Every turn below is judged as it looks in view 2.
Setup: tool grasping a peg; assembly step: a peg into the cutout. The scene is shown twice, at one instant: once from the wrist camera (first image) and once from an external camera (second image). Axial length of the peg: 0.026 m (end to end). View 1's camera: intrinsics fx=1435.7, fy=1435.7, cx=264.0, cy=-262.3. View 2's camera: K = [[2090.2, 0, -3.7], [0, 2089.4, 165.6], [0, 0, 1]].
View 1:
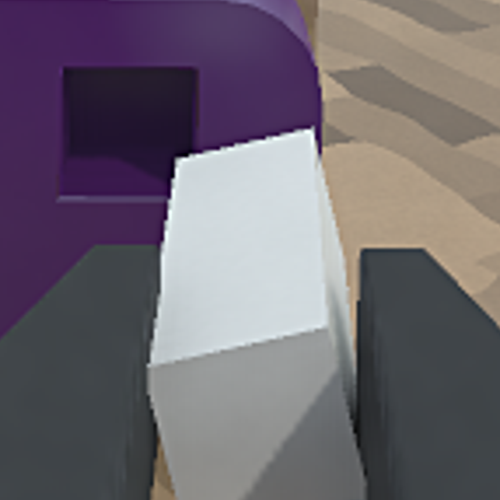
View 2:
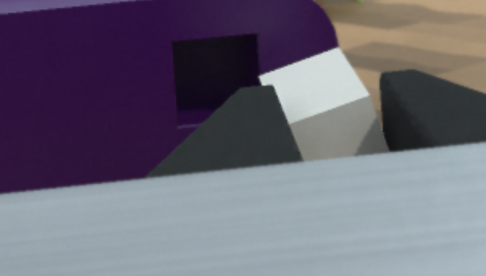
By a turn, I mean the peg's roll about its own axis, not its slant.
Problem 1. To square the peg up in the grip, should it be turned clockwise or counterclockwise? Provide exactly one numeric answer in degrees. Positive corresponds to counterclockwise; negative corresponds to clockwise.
-14.0

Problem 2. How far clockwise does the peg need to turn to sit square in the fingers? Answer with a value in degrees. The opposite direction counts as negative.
14.0
